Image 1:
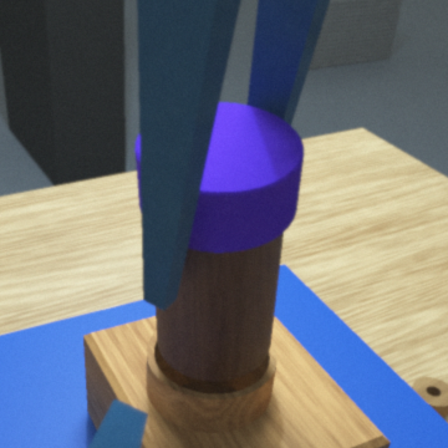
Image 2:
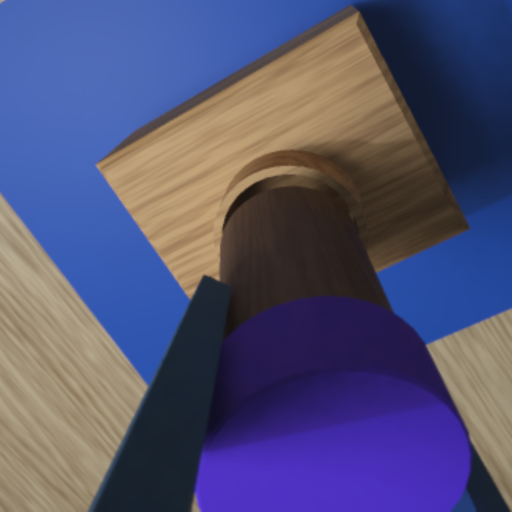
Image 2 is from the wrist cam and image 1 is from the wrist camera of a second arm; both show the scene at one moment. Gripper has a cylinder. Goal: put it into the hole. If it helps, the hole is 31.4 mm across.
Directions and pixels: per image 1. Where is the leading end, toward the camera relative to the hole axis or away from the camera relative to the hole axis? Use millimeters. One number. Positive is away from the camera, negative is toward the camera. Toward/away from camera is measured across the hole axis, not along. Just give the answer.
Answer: -0.1

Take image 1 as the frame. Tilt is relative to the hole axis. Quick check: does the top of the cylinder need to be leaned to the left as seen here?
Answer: No.

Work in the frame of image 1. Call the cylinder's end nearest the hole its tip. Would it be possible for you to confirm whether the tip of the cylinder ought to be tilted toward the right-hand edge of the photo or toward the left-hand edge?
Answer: It ought to be tilted toward the left-hand edge.

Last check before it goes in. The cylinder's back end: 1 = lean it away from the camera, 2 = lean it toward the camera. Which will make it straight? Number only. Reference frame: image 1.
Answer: 1

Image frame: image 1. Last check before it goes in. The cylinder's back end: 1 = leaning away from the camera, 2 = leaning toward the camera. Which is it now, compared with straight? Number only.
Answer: 2
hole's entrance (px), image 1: (212, 352)
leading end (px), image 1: (214, 336)
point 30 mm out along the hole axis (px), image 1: (220, 260)
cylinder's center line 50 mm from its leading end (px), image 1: (218, 179)
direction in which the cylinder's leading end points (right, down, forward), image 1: [-0.02, 0.72, 0.70]
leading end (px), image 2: (289, 249)
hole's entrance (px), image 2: (290, 239)
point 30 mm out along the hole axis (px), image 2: (283, 311)
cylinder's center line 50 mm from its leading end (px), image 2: (324, 425)
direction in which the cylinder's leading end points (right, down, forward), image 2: [-0.08, -0.37, 0.92]
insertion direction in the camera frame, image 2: [0.06, -0.33, 0.94]
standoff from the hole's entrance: 5.9 mm
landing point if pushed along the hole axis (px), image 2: (290, 238)
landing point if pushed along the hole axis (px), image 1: (212, 353)
